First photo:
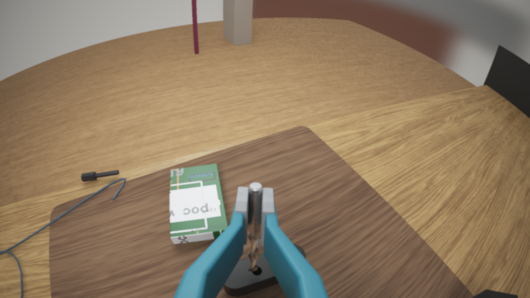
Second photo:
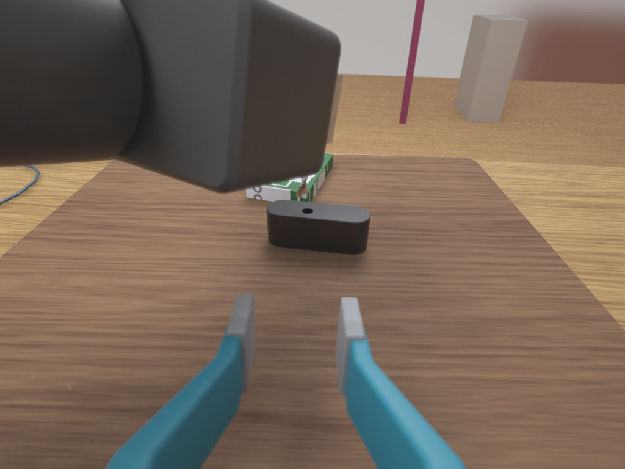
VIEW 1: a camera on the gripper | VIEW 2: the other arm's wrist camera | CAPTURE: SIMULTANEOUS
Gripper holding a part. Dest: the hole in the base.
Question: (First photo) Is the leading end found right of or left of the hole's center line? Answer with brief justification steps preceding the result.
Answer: Leading end at (252, 269), hole at (257, 270)
Gap along the axis ≈ 10.6 mm
Pushed straight in, it lands at (252, 273)
Its miss has a component of 4.1 px left
Scale that way ≈ 1.3 px/mm
Offset = 4.1 / 1.3 = 3.2 mm
Answer: Left
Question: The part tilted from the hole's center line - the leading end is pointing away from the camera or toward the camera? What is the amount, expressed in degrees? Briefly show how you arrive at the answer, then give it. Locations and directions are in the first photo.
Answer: If it were straight, the part would be seen about 20° from end-on
It's seen about 35° from end-on
Its tail end leans 35 - 20 = 15° away from the camera, so its leading end points toward the camera
Answer: Toward, 15 degrees
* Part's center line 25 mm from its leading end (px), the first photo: (253, 248)
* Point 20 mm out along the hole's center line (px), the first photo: (257, 261)
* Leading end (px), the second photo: (301, 197)
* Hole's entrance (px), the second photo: (307, 210)
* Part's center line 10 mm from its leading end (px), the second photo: (303, 182)
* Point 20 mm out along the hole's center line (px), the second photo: (307, 184)
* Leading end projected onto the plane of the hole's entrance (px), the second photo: (301, 211)
